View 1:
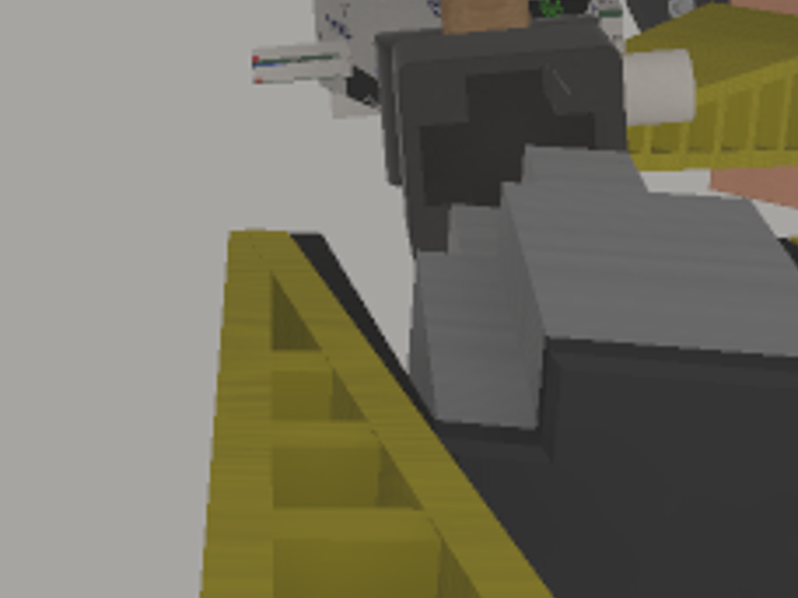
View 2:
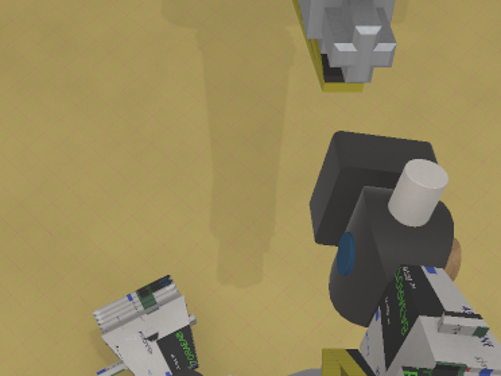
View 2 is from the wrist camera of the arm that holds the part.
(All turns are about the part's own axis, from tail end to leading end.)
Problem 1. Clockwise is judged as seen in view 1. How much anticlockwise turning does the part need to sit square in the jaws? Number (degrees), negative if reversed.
-8
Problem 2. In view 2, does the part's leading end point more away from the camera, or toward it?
Away
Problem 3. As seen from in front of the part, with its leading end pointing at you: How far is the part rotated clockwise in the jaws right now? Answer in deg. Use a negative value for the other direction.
-8
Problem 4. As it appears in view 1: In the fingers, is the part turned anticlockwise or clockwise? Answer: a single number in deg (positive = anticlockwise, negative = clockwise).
8
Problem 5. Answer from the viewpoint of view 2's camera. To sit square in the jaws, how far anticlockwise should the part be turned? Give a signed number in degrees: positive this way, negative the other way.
8
